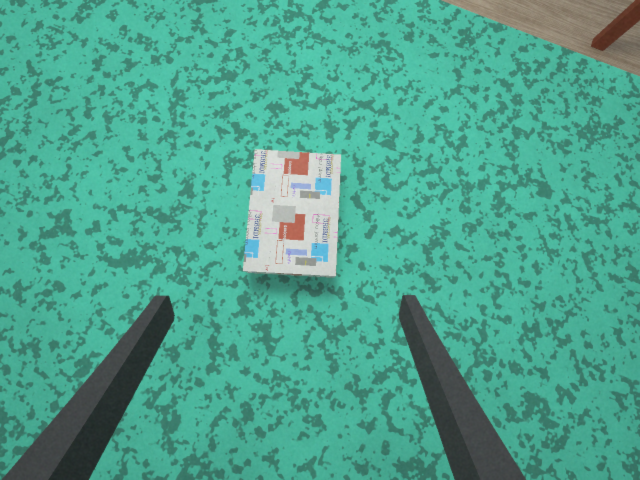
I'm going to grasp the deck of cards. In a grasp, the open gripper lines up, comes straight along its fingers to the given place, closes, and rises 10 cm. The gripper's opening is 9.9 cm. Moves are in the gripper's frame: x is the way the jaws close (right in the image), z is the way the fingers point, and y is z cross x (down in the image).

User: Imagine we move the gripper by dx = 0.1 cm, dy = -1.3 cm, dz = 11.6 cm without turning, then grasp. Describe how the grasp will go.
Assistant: It's held firmly, and lifts cleanly.

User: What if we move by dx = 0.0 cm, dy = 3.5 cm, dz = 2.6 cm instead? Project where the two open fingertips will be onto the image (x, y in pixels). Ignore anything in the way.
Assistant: (204, 321) and (379, 320)

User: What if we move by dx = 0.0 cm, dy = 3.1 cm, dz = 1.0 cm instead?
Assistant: (193, 339) and (386, 338)

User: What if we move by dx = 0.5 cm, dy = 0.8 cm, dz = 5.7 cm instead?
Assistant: (220, 251) and (383, 252)

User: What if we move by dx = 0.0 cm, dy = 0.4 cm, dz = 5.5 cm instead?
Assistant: (210, 246) and (376, 247)

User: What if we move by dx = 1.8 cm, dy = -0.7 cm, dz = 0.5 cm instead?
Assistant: (215, 285) and (440, 284)

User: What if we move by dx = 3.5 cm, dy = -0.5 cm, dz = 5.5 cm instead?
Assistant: (268, 234) and (436, 235)

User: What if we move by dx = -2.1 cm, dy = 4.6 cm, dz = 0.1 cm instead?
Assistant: (151, 373) and (346, 371)

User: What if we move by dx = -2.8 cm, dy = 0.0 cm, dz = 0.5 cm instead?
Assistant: (111, 298) and (335, 297)
